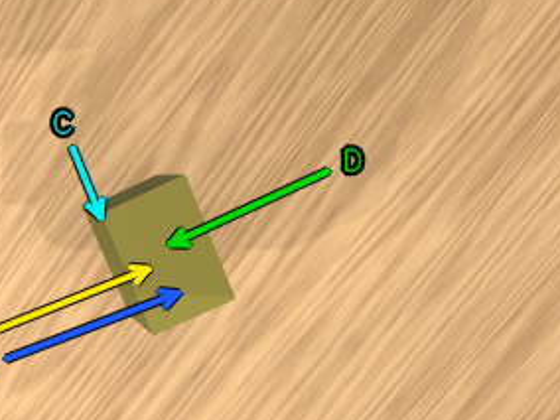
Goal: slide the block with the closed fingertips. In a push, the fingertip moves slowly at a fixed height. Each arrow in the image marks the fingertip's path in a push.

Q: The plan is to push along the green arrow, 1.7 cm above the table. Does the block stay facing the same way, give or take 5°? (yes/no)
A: yes
